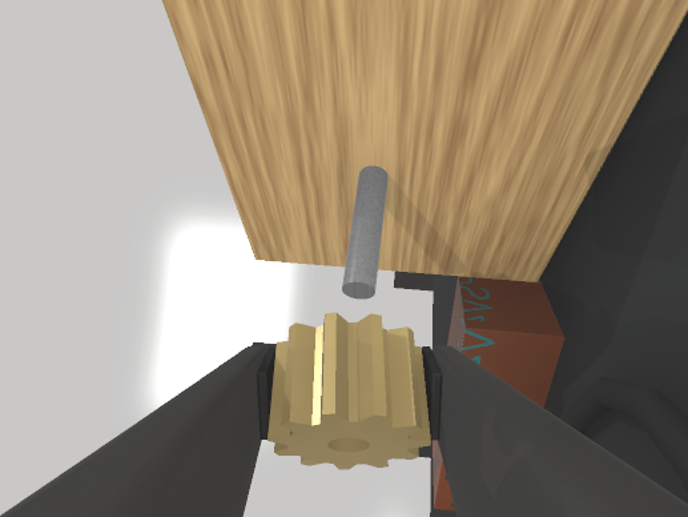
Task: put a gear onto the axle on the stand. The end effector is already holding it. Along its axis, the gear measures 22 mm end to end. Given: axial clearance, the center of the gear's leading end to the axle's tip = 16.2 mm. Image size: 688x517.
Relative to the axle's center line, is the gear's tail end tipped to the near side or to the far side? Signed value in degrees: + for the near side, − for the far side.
+7
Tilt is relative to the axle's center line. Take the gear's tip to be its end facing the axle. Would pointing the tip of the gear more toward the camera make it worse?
No
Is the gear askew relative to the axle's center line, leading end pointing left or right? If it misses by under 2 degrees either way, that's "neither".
Left
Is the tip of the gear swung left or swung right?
It's swung left.
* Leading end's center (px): [348, 352]
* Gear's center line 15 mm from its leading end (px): [348, 413]
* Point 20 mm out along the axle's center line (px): [348, 366]
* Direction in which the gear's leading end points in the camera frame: [0.02, -0.82, 0.58]
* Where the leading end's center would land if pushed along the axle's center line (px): [356, 291]
